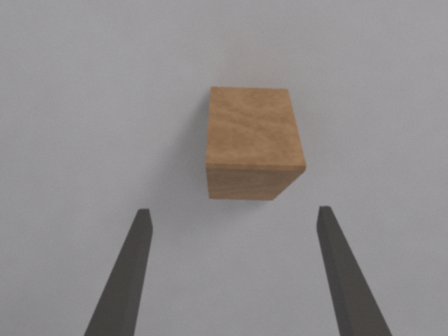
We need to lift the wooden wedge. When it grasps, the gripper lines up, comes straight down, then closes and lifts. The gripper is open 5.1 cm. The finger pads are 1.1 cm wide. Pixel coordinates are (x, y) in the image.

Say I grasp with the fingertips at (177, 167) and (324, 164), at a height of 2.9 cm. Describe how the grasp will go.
It's held firmly, and lifts cleanly.
